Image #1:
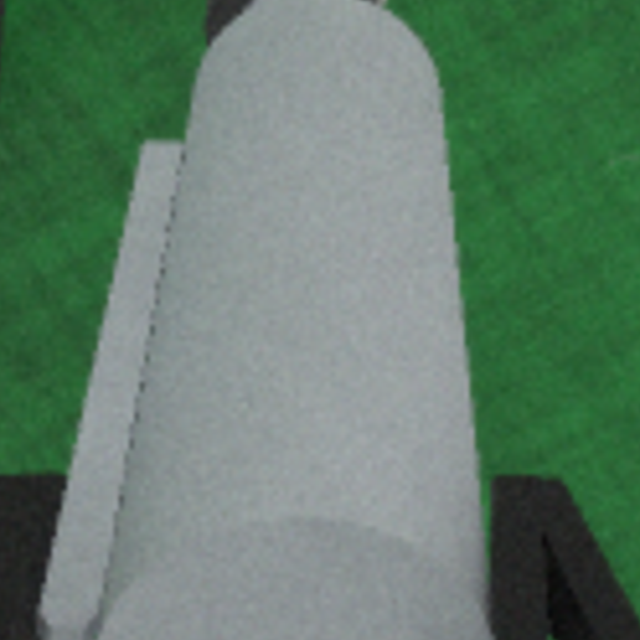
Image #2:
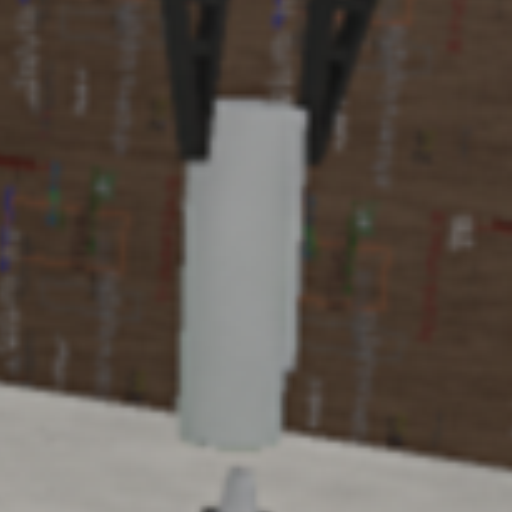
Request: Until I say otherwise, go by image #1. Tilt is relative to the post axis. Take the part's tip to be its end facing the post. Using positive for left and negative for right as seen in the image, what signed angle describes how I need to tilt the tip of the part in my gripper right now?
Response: -2°

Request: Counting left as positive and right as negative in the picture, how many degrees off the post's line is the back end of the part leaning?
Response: -2°

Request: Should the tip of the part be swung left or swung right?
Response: It should be swung right.

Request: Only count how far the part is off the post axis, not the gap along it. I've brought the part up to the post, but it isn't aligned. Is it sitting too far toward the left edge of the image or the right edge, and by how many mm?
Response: The right edge, 3.0 mm

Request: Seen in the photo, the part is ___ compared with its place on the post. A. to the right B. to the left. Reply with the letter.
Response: A

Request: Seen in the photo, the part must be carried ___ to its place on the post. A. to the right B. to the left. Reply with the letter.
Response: B
